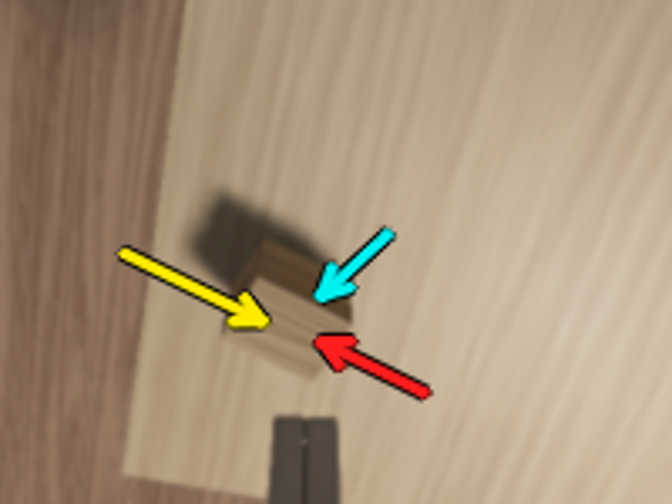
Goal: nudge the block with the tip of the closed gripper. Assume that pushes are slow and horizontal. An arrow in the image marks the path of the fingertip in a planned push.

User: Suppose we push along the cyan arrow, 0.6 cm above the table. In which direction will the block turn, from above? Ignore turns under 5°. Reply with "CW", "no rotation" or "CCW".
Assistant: CW
